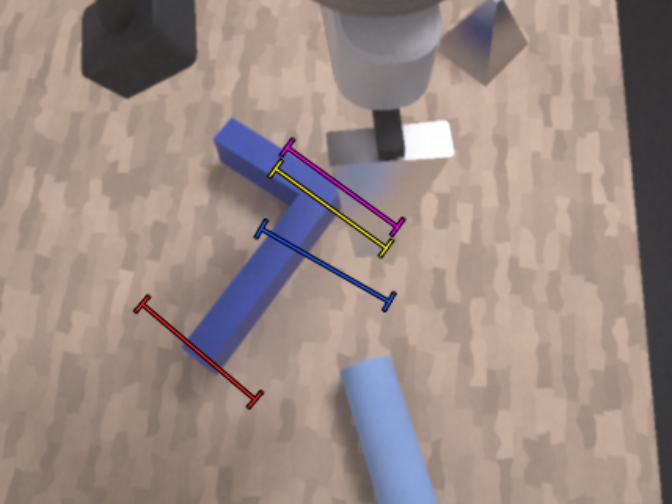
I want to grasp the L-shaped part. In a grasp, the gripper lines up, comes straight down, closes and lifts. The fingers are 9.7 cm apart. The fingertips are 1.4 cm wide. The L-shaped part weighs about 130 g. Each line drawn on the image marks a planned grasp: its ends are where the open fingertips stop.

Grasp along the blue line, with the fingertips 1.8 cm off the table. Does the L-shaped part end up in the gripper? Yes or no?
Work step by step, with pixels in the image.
Open fingertips: (261, 228) and (389, 301)
Way in: clear.
The fingers overlap it by 1.6 cm from their tips.
Width at the pads: 2.0 cm
Once gripped, the pads press on it head-on.
Weight: about 130 g
Center of mass: (267, 234), 1.6 cm horizontally from the middle of where it's gripped
The pads can hold that.
Answer: Yes
